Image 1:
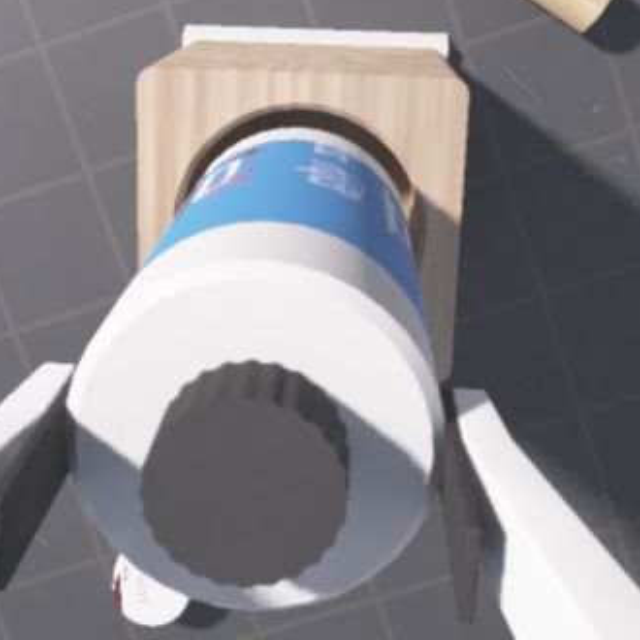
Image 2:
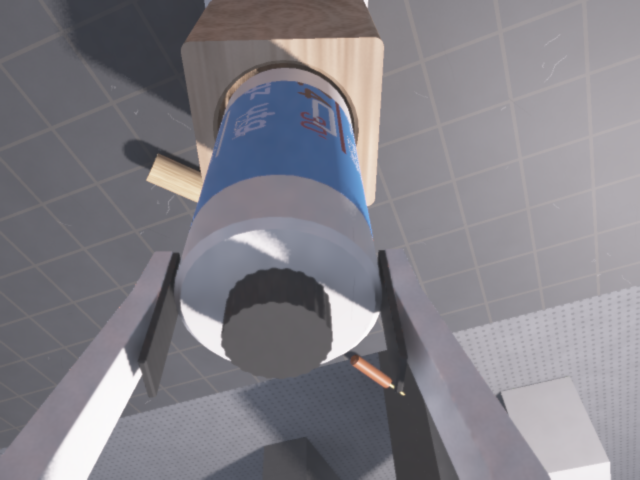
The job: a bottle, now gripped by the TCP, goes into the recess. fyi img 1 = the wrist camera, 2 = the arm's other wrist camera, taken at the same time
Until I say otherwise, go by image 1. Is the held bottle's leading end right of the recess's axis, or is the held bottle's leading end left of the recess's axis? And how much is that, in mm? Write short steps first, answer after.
Leading end at (297,235), recess at (299,228)
Gap along the axis ≈ 0.2 mm
Pushed straight in, it lands at (297,235)
Its miss has a component of 1.1 px left
Scale that way ≈ 4.11 px/mm
Offset = 1.1 / 4.11 = 0.3 mm
Final answer: Left, 0.3 mm

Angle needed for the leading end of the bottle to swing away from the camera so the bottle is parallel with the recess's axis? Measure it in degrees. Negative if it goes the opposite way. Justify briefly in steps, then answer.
Leading end at (297,235)
50 mm back along its center line: (282,307)
If it were straight, that would be at (282,307)
The difference has a component of 0.7 px towards the camera
At about 4.85 px/mm, that's 0.7 / 4.85 = 0.1 mm
Its back end leans asin(0.1 / 50) = 0° that way
Final answer: 0

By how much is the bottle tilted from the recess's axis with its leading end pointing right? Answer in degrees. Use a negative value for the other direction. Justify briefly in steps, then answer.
Leading end at (297,235)
50 mm back along its center line: (282,307)
If it were straight, that would be at (282,307)
The difference has a component of 0.0 px right
At about 5.13 px/mm, that's 0.0 / 5.13 = 0.0 mm
Its back end leans asin(0.0 / 50) = 0° that way
Final answer: 0

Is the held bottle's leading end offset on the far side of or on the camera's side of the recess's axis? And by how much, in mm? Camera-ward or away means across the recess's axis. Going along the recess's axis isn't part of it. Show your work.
Image 1: leading end at (297,235), recess at (299,228)
Image 2: leading end at (287,129), recess at (286,133)
Let g be the gap along the axis, d the offset away from image 1's camera, and s the offset to the right in image 1
s ≈ -0.3 mm
In image 1 it looks 1.8 mm out along the axis: 0.28 g + 0.96 d = 1.8
In image 2 it looks -1.5 mm out along the axis: 0.42 g - 0.9 d - 0.06 s = -1.5
Solving: g = 0.2 mm, d = 1.8 mm
Final answer: Far side, 1.8 mm
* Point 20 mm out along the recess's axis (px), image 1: (294,253)
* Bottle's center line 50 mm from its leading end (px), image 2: (284,191)
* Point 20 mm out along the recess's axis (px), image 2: (285,155)
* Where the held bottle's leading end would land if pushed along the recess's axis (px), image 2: (287,129)

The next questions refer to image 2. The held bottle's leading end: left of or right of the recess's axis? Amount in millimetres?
Right, 0.4 mm

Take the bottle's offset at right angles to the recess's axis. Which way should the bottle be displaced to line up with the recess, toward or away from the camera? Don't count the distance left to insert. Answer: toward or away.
away

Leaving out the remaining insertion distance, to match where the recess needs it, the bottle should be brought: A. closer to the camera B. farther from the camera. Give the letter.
B
